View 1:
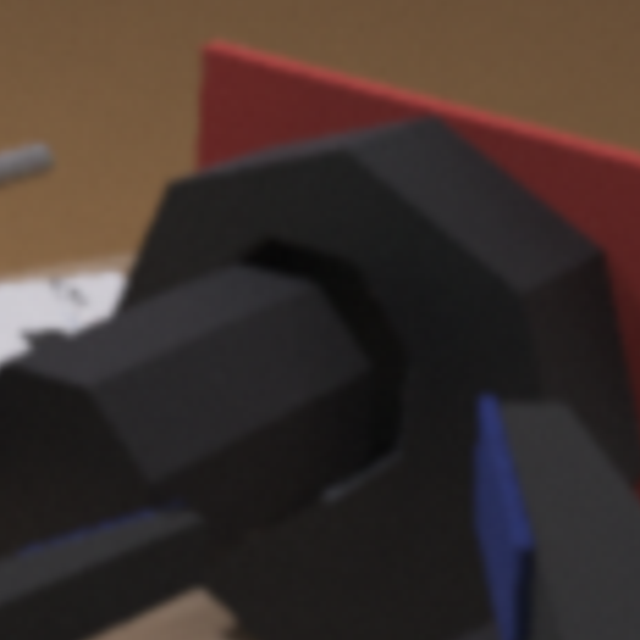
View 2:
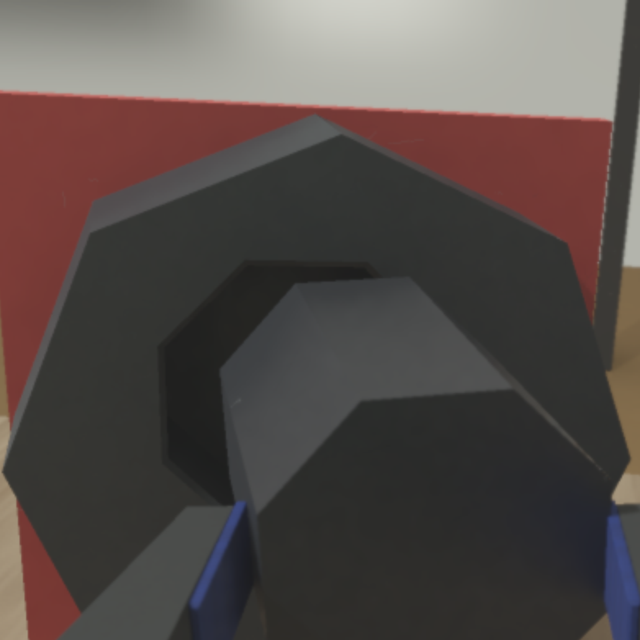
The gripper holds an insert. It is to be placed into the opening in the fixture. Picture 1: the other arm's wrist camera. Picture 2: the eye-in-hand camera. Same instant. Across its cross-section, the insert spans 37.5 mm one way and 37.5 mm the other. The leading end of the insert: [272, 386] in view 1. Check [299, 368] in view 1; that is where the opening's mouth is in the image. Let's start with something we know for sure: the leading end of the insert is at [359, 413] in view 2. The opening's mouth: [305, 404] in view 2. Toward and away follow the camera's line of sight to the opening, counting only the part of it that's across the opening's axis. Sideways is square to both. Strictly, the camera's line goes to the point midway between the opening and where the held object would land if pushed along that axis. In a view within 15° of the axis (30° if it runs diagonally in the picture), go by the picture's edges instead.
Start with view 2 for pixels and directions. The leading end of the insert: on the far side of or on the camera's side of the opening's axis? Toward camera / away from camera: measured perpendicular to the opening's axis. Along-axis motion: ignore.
camera's side
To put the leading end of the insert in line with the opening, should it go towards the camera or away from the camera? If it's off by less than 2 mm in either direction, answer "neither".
neither
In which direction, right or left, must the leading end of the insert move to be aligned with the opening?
left
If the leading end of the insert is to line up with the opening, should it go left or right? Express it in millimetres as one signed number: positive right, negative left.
-6.5
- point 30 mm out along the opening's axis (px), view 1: [190, 423]
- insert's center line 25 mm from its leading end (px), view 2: [391, 473]
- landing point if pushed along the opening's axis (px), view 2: [342, 382]
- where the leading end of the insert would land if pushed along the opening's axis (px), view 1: [328, 359]
